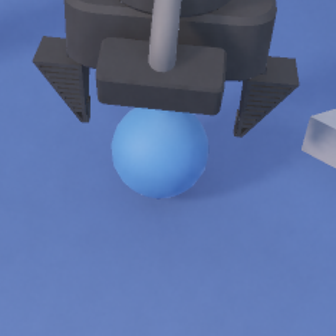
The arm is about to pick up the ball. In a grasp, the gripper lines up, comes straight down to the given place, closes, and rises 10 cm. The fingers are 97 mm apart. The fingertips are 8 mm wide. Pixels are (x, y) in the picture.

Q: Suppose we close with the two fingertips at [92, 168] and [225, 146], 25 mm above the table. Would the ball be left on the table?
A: No
